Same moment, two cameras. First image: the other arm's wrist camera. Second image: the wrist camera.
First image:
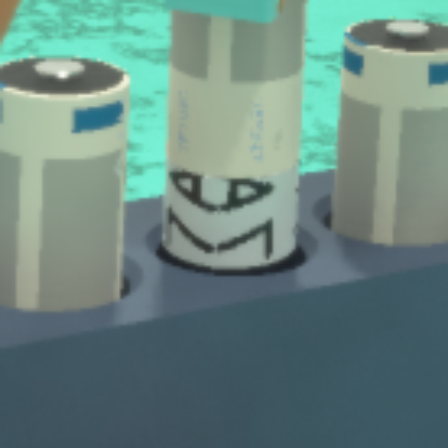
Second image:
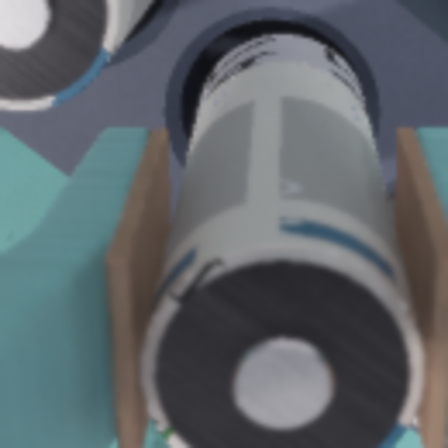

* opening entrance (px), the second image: [271, 113]
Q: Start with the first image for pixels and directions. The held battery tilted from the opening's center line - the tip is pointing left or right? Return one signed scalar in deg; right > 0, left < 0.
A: +0.7
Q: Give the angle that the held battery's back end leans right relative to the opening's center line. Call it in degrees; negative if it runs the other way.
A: -0.7
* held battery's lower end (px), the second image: [282, 114]
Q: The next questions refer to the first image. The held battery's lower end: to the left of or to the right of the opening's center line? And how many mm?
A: 0.4 mm left
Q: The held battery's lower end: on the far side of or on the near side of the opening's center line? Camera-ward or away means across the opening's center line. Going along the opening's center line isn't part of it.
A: near side
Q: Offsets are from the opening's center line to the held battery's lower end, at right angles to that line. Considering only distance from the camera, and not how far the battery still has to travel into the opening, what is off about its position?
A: It is too close to the camera
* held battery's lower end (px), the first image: [229, 243]
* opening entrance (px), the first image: [232, 242]
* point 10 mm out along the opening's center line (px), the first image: [235, 183]
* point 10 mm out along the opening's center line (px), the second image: [268, 136]
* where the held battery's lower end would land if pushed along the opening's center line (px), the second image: [282, 113]
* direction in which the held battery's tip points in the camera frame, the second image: [0.02, -0.35, 0.94]
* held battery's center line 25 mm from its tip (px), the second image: [282, 178]
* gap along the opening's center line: 0.5 mm
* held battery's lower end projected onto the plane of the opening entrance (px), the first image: [229, 245]
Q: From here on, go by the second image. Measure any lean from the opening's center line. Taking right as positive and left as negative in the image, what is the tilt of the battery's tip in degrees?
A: -1.8°
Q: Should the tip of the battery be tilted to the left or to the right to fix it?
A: The tip should be tilted to the right.
